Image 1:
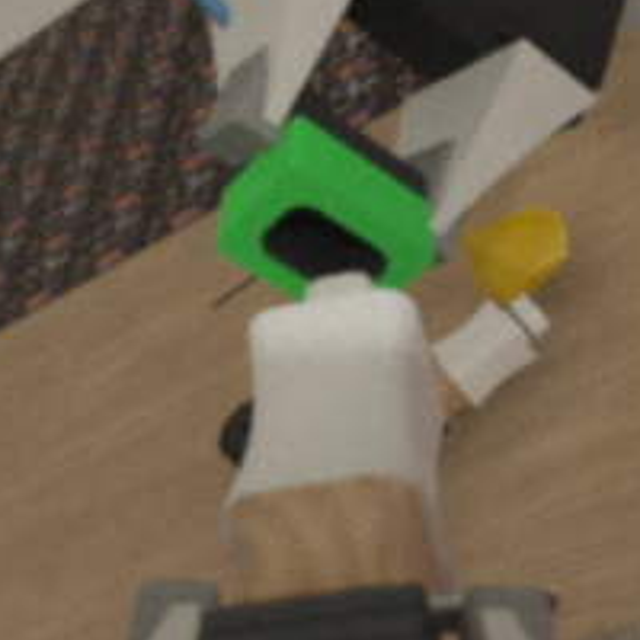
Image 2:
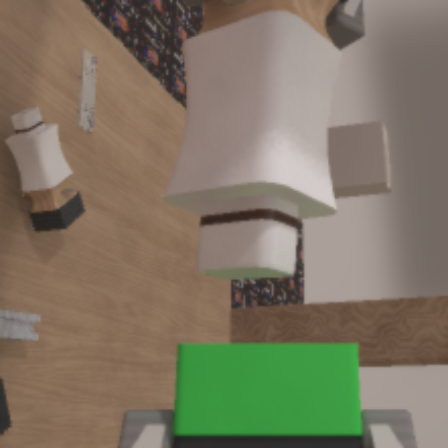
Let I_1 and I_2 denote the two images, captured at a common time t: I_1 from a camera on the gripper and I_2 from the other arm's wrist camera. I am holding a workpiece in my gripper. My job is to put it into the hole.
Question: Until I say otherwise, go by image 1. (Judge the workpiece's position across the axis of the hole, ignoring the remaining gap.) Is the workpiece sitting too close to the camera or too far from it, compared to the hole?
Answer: Too far
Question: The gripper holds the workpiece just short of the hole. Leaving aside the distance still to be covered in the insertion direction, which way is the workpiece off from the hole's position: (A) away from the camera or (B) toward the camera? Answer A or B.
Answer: A
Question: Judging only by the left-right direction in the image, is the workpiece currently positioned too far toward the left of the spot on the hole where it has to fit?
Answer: No
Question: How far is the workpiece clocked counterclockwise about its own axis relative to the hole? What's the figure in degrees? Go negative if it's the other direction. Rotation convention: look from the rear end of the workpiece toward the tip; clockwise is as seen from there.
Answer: -36
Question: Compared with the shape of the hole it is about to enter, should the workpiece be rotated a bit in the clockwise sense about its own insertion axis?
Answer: No
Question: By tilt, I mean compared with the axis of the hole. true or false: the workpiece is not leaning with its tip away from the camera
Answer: false
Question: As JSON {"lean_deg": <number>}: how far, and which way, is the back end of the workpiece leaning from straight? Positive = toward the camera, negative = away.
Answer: {"lean_deg": 5}
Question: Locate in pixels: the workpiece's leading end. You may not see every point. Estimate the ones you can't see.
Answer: (350, 320)
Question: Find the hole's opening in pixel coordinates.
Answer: (324, 253)
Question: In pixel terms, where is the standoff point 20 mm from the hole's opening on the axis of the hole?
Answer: (322, 337)
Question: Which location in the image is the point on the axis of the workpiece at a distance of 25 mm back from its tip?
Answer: (347, 432)
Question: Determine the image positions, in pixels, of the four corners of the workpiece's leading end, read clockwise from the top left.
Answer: (303, 282), (368, 269), (394, 357), (332, 368)
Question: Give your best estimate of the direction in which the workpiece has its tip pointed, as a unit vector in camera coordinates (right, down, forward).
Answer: [0.04, -0.55, 0.84]
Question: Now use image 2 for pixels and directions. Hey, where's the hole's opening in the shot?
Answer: (267, 351)
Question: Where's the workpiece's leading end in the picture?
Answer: (244, 273)
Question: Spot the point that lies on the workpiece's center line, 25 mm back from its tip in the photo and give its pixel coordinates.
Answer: (254, 151)
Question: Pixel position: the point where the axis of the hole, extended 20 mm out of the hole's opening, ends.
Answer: (267, 246)
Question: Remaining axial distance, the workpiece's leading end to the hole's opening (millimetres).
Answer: 14 mm
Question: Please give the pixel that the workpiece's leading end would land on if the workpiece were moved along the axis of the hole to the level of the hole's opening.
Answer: (242, 350)
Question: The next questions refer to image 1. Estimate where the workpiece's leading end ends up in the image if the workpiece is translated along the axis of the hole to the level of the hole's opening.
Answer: (350, 262)
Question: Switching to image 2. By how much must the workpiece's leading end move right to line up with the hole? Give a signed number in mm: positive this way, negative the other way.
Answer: 5
